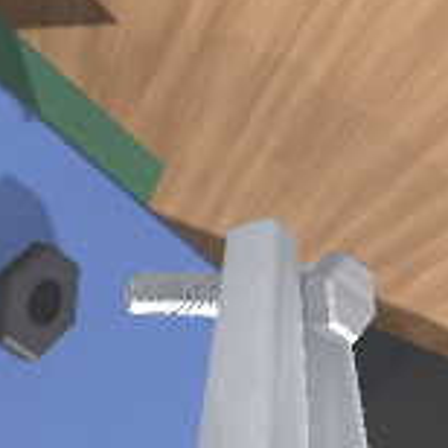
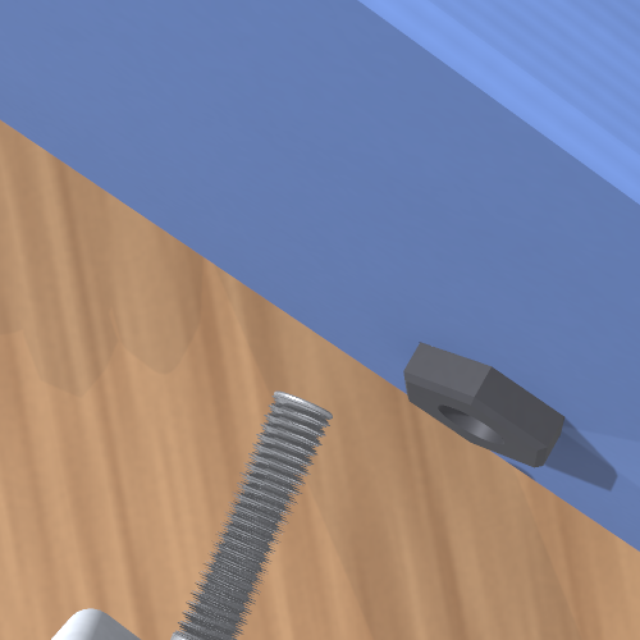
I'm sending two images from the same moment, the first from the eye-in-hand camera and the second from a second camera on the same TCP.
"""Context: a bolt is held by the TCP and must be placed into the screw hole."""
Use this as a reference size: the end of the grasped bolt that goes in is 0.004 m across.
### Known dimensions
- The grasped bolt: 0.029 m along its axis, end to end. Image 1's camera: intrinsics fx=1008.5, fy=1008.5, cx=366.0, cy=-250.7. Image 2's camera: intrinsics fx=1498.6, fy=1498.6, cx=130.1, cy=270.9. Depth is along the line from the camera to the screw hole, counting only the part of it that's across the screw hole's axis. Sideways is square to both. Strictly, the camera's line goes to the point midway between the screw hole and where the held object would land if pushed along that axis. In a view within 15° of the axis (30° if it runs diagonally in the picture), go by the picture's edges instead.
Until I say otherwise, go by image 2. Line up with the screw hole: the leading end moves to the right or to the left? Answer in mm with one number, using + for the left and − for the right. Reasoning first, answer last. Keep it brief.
Leading end at (304, 402), screw hole at (470, 424)
Gap along the axis ≈ 3.7 mm
Pushed straight in, it lands at (334, 352)
Its miss has a component of 154.5 px to the left
Scale that way ≈ 16.88 px/mm
Offset = 154.5 / 16.88 = 9.2 mm
Answer: -9.2
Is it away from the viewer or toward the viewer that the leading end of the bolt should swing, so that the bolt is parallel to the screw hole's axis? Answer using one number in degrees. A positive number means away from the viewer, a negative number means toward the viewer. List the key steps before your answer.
If it were straight, the bolt would be seen about 81° from end-on
It's seen about 84° from end-on
Its back end leans 84 - 81 = 3° away from the viewer, so its leading end points toward the viewer
Answer: 3
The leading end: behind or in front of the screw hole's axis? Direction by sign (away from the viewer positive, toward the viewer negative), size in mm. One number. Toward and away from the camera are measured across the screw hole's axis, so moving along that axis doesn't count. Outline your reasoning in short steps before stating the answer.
Image 2: leading end at (304, 402), screw hole at (470, 424)
Image 1: leading end at (138, 292), screw hole at (45, 302)
Let g be the gap along the axis, d the offset away from image 2's camera, and s the offset to the right in image 2
s ≈ -9.2 mm
In image 2 it looks 3.8 mm out along the axis: 0.98 g + 0.2 d + 0.01 s = 3.8
In image 1 it looks -2.0 mm across the axis (down is positive): -1.0 d + 0.06 s = -2.0
Solving: g = 3.7 mm, d = 1.4 mm
Answer: 1.4
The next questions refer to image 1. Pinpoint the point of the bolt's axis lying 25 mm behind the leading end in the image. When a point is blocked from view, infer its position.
(317, 295)
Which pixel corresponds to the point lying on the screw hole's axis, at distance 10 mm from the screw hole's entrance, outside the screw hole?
(118, 312)
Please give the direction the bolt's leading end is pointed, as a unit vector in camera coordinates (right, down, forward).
[-0.77, 0.29, 0.56]
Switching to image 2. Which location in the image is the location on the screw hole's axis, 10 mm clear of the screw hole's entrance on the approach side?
(387, 571)
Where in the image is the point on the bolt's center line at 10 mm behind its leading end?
(240, 555)
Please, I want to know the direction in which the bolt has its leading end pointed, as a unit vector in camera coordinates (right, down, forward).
[0.40, -0.91, 0.14]
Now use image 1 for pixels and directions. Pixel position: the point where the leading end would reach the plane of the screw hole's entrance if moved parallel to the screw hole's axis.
(113, 289)
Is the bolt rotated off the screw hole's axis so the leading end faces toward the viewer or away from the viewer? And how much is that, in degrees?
away, 8 degrees
